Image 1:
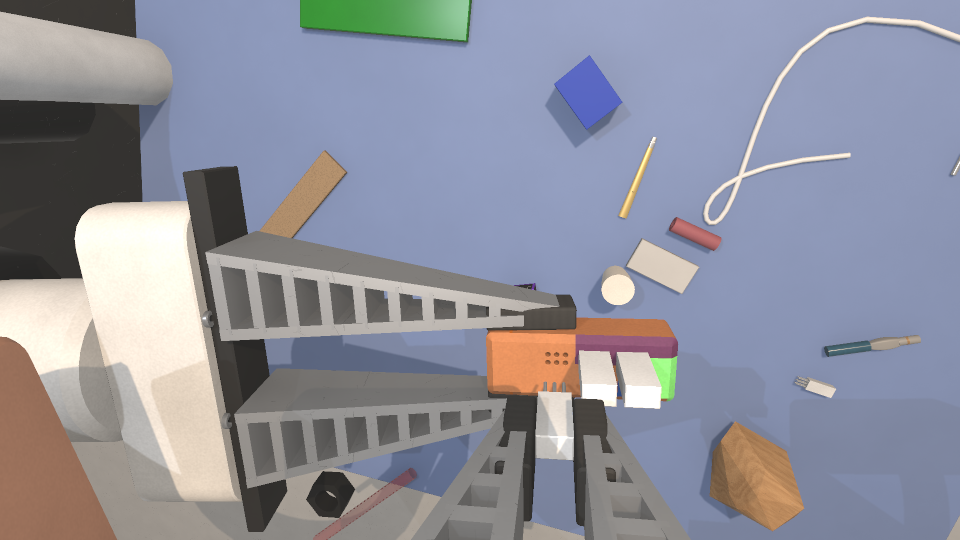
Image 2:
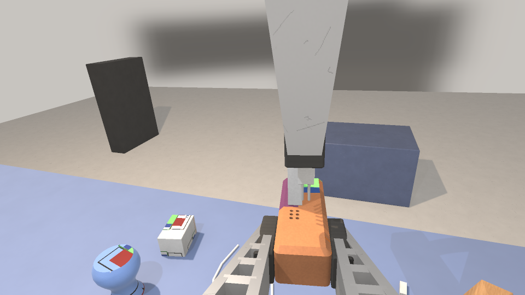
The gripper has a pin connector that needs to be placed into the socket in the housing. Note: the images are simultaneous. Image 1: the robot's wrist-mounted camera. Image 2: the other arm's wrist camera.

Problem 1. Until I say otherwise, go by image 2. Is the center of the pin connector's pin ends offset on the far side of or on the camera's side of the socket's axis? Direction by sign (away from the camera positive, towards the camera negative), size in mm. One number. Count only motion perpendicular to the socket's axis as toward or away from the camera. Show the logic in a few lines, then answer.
Image 2: tip at (305, 196), socket at (294, 214)
Image 1: tip at (554, 387), socket at (556, 358)
Let g be the gap along the axis, d the offset away from image 2's camera, and s the offset to the right in image 2
s ≈ 4.4 mm
In image 2 it looks 7.0 mm out along the axis: 0.82 g + 0.58 d - 0.01 s = 7.0
In image 1 it looks -0.6 mm across the axis (right is positive): 1.0 d = -0.6
Solving: g = 9.0 mm, d = -0.6 mm
Answer: -0.6
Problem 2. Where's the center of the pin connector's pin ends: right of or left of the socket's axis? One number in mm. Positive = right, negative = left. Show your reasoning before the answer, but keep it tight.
Tip at (305, 196), socket at (294, 214)
Gap along the axis ≈ 9.1 mm
Pushed straight in, it lands at (305, 215)
Its miss has a component of 10.7 px right
Scale that way ≈ 2.43 px/mm
Offset = 10.7 / 2.43 = 4.4 mm
Answer: 4.4
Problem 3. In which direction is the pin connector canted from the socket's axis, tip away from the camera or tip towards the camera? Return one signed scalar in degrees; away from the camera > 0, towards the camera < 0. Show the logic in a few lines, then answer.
If it were straight, the pin connector would be seen about 58° from end-on
It's seen about 59° from end-on
Its back end leans 59 - 58 = 1° away from the camera, so its tip points towards the camera
Answer: -1
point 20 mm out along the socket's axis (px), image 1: (556, 392)
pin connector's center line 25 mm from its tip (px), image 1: (554, 440)
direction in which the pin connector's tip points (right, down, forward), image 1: [0.14, -0.27, 0.95]
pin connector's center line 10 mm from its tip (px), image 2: (305, 174)
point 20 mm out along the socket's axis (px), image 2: (294, 171)
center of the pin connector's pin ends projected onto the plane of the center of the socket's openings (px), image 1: (554, 372)
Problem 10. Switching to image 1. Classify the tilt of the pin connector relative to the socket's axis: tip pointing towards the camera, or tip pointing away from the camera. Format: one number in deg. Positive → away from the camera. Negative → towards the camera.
0
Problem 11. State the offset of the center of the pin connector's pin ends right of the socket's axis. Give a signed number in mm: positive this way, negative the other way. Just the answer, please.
-0.5
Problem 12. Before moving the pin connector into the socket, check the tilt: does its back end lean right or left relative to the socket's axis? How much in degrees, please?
0°
